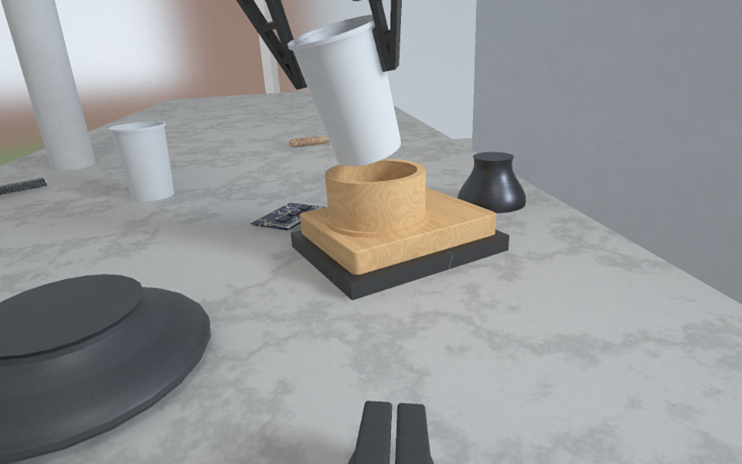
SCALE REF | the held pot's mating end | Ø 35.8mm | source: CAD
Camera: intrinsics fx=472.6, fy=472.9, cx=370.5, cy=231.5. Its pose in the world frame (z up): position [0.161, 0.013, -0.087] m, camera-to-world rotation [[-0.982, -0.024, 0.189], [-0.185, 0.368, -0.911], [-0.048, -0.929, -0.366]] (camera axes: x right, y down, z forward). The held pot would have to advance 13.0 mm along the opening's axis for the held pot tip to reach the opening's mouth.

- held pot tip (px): [368, 150]

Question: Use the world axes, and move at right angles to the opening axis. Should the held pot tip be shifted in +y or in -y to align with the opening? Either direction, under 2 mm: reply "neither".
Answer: -y

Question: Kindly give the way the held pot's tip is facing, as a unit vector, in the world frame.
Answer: [-0.19, -0.21, -0.96]

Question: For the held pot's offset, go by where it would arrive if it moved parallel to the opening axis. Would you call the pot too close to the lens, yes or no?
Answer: Yes

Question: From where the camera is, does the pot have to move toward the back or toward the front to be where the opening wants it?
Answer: back

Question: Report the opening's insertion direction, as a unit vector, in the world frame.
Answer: [0.00, 0.00, -1.00]
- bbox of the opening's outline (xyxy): [332, 160, 417, 181]
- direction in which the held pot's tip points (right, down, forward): [0.27, 0.82, 0.51]

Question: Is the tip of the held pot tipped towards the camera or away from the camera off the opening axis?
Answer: away

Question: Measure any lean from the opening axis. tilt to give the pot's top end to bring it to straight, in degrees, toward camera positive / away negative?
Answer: -10°

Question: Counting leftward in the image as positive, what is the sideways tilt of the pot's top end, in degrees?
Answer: 13°

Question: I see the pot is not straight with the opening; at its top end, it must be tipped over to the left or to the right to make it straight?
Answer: It must be tipped to the right.
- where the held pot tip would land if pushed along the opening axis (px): [369, 174]
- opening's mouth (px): [375, 170]
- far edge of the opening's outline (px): [374, 160]
